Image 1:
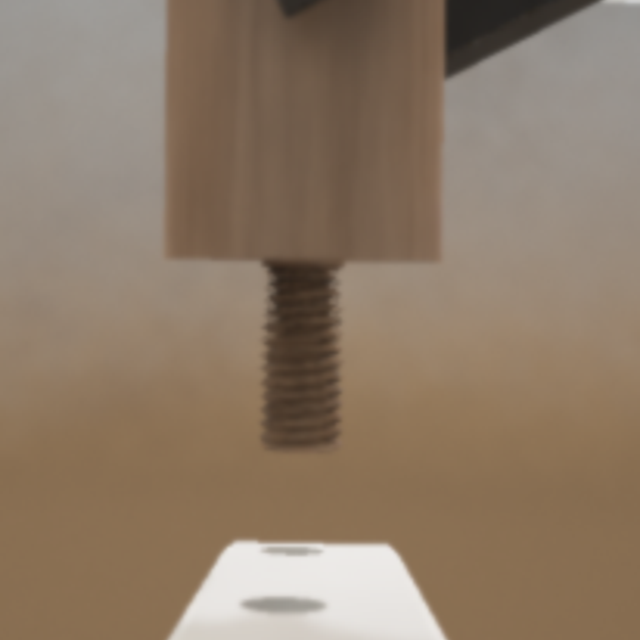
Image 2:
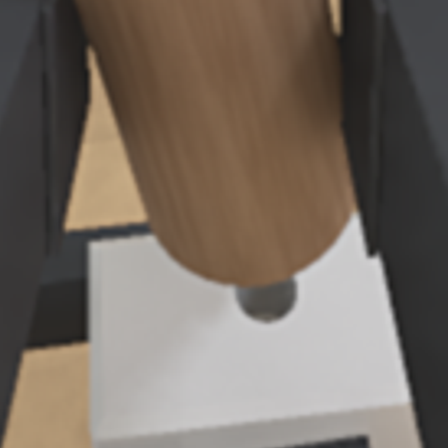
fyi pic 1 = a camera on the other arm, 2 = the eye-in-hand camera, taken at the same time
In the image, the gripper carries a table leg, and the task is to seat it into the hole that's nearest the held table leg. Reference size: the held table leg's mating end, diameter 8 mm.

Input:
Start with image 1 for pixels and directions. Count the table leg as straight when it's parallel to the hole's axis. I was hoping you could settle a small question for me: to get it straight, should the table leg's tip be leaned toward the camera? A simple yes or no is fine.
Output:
Yes

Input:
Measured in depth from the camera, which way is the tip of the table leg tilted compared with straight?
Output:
Away from the camera

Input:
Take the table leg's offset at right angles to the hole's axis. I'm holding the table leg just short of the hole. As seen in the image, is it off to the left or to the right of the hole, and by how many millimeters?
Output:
To the right, 1 mm

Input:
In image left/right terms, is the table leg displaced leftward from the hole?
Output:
No
